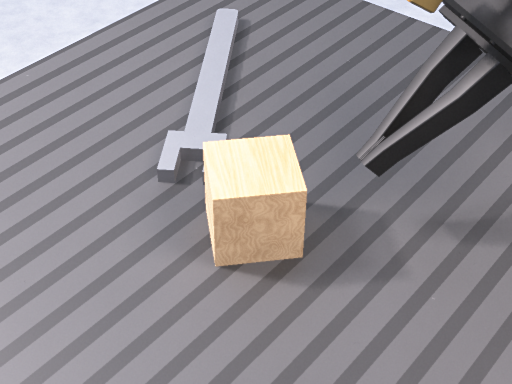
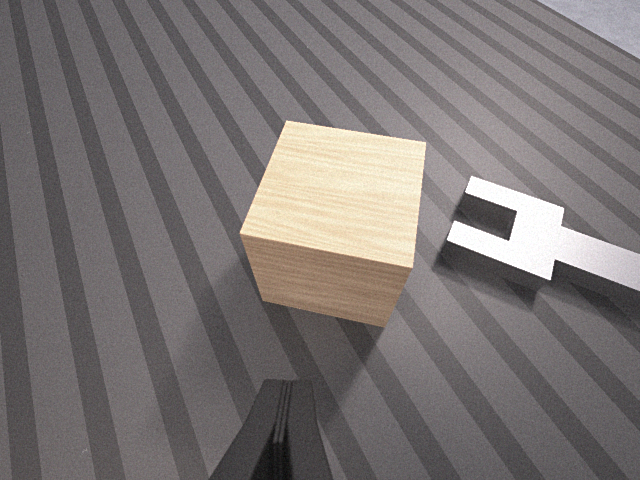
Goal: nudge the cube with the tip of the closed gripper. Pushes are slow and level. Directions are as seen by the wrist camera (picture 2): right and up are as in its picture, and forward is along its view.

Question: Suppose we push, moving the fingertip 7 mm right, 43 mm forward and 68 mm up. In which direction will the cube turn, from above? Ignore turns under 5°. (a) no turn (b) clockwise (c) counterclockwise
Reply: b

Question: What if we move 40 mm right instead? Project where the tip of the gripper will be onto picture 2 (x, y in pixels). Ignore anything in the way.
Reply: (421, 407)

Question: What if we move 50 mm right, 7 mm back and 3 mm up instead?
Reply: (463, 406)

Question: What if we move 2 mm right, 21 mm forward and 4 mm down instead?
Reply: (299, 390)

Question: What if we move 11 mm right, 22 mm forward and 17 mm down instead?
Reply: (322, 427)

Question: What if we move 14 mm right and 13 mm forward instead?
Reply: (334, 389)

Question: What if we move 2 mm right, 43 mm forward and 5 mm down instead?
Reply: (301, 372)
